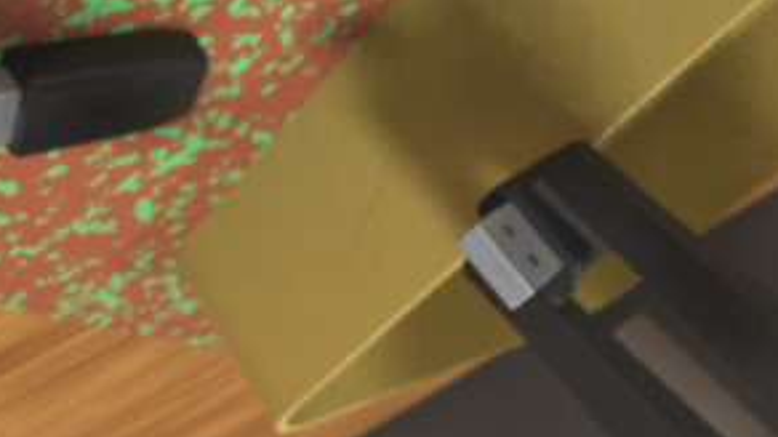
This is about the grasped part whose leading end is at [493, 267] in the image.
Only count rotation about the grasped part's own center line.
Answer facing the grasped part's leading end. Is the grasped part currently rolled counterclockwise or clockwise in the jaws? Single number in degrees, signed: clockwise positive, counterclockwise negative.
7.4
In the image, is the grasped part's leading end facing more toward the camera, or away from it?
toward
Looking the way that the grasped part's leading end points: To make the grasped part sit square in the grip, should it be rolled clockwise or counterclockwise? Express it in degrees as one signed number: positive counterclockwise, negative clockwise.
-7.4
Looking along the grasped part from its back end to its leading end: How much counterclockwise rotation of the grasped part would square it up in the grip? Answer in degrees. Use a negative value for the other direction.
-7.4
